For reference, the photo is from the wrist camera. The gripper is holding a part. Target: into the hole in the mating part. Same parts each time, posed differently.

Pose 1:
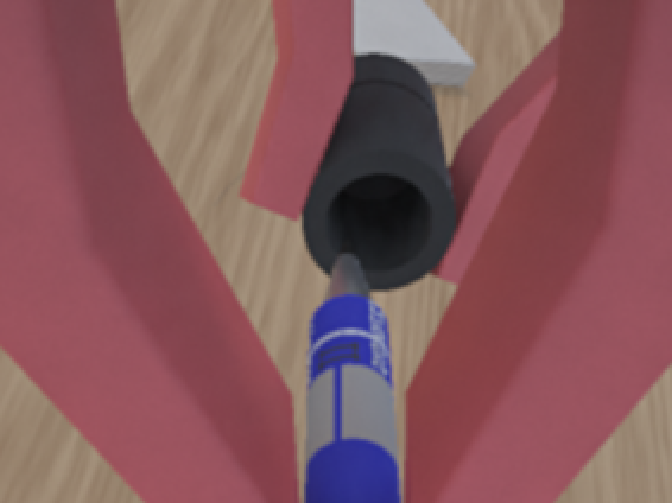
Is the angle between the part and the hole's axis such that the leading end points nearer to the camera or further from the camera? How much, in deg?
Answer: 0°
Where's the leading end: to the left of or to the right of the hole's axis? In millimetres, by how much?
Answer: 5 mm left
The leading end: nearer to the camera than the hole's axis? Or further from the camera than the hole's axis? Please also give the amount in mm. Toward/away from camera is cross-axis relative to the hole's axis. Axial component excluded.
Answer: 0 mm
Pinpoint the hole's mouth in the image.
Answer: (378, 223)
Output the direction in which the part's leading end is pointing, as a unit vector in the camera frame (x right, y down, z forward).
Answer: [0.04, -0.63, 0.78]
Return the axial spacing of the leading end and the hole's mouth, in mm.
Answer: 6

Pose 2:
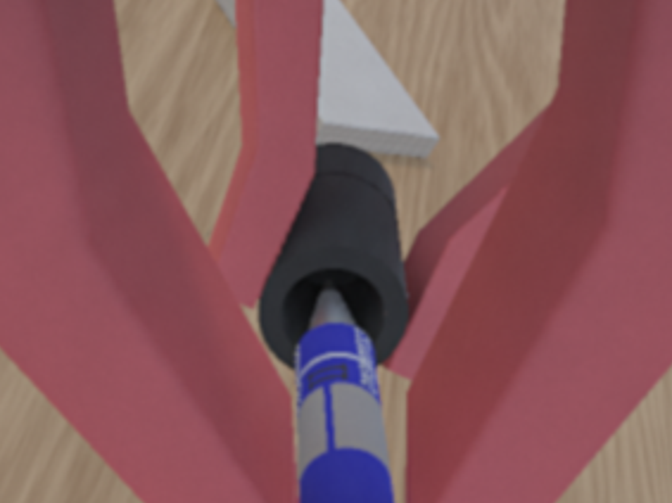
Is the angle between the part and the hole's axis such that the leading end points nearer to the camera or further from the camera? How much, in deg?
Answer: 3° further
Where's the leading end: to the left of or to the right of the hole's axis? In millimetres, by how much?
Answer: 1 mm left
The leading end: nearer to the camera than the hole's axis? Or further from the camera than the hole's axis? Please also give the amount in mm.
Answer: 6 mm nearer
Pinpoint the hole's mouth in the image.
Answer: (332, 315)
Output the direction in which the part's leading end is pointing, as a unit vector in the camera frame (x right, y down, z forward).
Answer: [0.01, -0.56, 0.83]
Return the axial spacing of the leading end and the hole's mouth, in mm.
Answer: 0
